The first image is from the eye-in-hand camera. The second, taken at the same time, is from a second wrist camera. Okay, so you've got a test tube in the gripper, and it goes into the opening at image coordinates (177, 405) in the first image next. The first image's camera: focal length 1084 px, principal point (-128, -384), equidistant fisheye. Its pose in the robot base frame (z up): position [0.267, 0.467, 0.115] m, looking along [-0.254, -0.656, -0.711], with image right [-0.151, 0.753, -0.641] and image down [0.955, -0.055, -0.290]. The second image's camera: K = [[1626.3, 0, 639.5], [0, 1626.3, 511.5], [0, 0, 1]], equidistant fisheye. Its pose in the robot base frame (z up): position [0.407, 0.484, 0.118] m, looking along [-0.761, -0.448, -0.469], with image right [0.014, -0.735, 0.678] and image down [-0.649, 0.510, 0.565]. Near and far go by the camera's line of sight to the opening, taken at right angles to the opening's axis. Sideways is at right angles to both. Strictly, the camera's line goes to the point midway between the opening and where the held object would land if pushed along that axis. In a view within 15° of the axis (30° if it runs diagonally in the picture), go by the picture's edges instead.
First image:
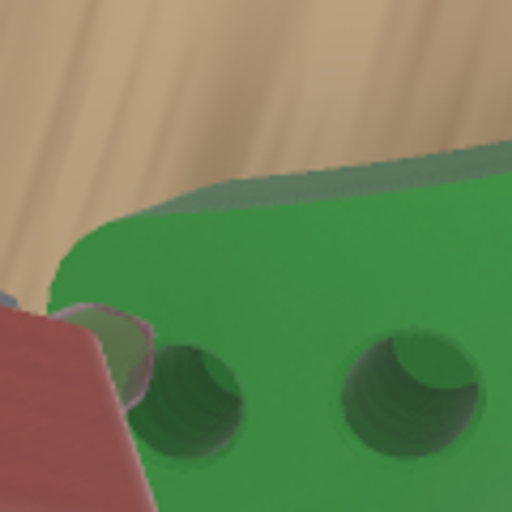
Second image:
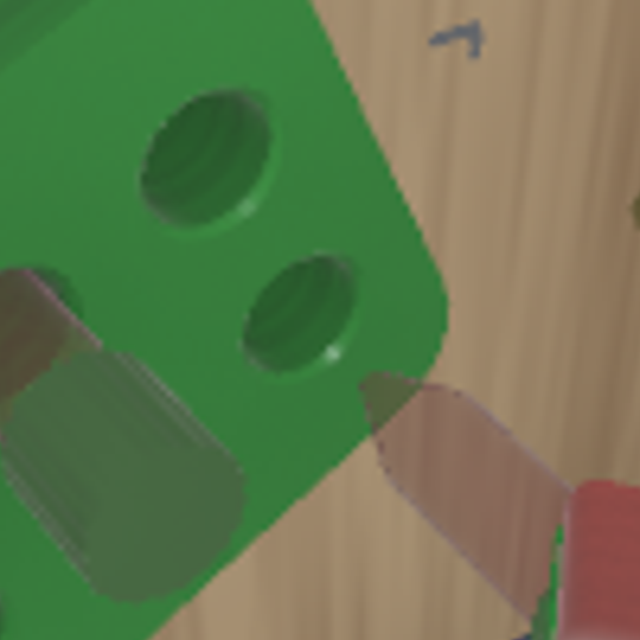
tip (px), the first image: (141, 333)
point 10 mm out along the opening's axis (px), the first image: (126, 441)
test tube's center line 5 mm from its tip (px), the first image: (116, 347)
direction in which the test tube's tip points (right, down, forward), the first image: [0.61, 0.31, 0.73]
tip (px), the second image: (371, 381)
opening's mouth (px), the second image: (306, 320)
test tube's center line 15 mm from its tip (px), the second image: (470, 477)
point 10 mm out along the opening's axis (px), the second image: (372, 378)
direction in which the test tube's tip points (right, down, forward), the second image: [-0.65, -0.59, 0.47]
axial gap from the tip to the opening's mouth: 4 mm
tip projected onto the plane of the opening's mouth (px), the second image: (349, 362)
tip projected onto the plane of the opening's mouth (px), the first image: (158, 323)
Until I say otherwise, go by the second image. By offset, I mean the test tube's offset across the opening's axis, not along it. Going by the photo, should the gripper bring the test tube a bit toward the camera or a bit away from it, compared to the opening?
A bit toward the camera, 8 mm.
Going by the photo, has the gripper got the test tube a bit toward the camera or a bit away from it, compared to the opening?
A bit away from the camera, 8 mm.
